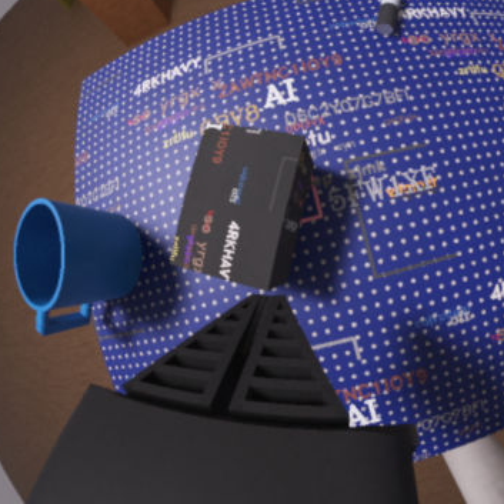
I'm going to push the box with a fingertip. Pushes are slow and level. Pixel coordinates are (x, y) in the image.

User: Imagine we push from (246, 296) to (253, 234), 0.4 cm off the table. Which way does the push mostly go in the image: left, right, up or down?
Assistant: up

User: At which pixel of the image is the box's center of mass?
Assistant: (247, 208)

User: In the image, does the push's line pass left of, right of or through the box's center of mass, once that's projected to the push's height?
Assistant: Through it

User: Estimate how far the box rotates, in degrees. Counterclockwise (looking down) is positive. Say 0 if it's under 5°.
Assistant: 0
